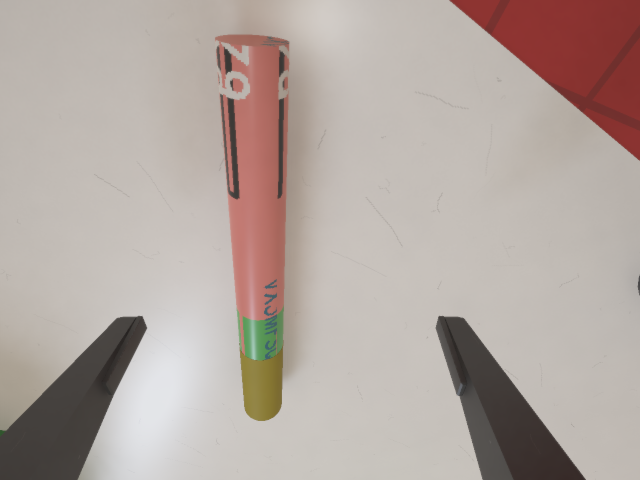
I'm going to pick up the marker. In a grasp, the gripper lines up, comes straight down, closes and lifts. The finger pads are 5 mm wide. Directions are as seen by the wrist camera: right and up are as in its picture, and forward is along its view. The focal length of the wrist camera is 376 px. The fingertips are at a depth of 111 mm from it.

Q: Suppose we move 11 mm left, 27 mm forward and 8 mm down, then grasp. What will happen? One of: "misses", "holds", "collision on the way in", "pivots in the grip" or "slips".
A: holds
